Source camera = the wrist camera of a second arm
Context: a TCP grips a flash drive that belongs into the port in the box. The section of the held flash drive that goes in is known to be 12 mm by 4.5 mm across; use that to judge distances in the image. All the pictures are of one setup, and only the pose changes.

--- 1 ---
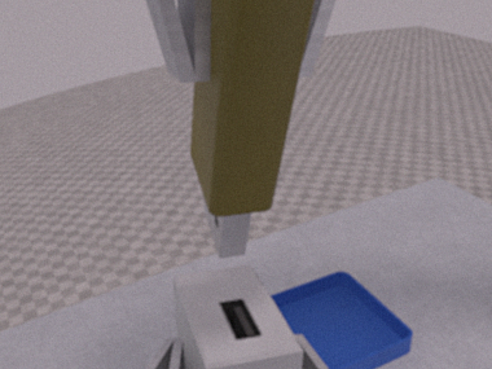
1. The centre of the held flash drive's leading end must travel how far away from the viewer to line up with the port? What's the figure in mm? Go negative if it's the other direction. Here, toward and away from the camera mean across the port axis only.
1

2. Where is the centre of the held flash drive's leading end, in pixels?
(223, 231)

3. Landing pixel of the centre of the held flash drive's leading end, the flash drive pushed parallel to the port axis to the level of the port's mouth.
(224, 322)

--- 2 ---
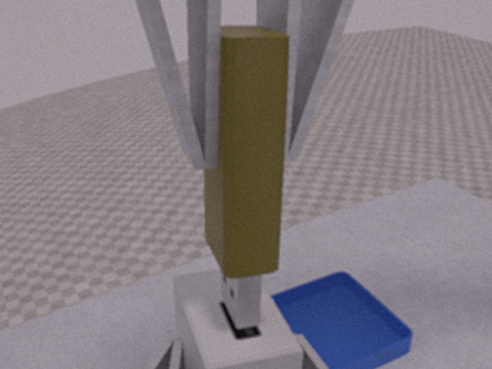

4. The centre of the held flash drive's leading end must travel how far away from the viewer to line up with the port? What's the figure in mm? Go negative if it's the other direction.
0

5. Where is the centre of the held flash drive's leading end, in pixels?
(239, 309)

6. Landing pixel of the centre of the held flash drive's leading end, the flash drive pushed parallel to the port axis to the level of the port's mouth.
(239, 318)

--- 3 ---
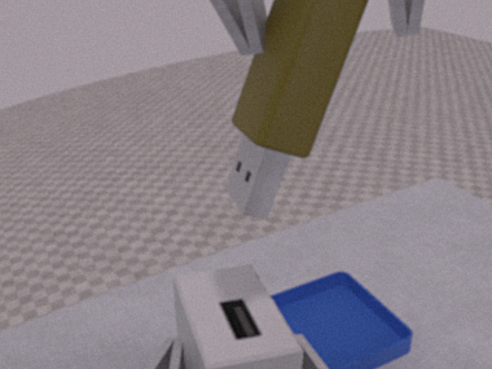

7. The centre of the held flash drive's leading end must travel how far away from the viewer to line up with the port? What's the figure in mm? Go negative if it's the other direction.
-2

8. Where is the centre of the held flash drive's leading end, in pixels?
(244, 204)

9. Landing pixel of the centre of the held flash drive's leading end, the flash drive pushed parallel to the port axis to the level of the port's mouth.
(242, 312)

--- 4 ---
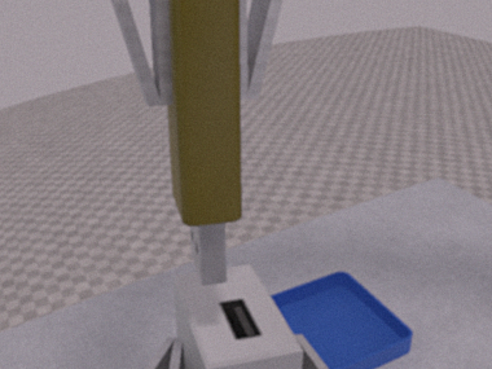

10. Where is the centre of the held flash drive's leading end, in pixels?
(208, 268)

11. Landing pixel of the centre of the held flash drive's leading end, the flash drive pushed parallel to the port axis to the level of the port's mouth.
(209, 318)

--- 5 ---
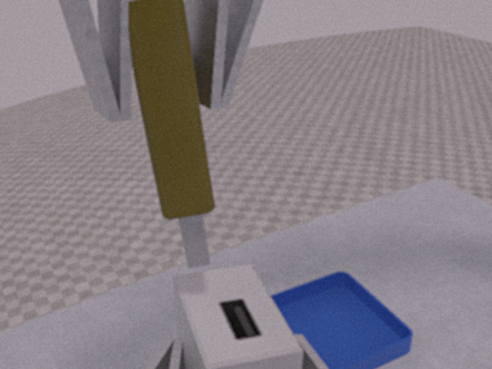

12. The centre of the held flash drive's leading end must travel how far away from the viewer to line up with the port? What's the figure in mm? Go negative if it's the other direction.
-12

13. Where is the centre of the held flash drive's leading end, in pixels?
(197, 251)

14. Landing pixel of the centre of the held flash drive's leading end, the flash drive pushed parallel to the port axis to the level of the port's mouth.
(198, 284)

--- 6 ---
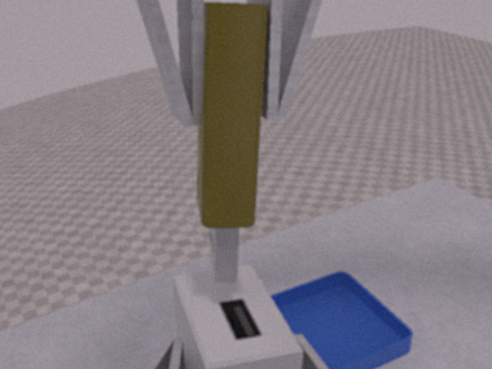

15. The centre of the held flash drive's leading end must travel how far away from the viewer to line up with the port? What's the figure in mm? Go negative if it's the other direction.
-9

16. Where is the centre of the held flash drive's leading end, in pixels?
(222, 268)

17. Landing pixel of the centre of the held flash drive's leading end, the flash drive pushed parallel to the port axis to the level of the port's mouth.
(223, 292)

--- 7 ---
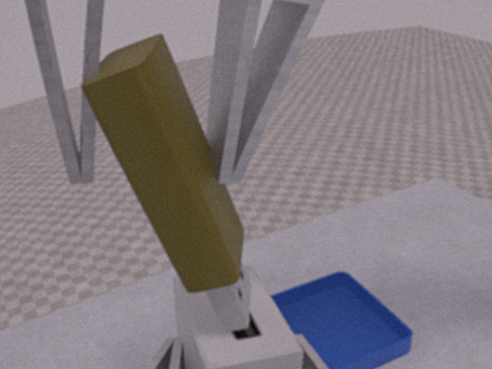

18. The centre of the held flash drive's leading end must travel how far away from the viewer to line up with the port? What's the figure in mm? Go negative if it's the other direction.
0

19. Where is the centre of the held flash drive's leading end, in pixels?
(239, 307)

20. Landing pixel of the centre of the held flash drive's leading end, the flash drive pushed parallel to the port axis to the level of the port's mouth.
(239, 318)

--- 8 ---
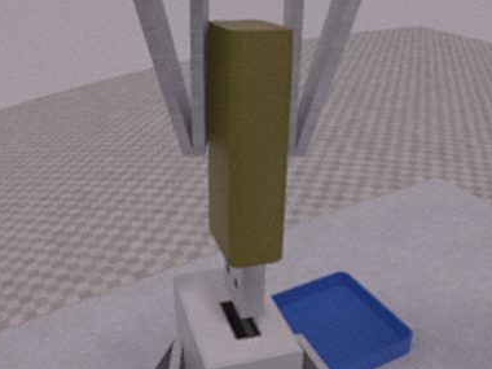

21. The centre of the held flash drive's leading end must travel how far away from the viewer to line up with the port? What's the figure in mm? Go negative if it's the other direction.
-2

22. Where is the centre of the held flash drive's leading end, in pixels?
(243, 299)

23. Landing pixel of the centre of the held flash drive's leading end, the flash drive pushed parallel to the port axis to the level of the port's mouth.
(243, 311)
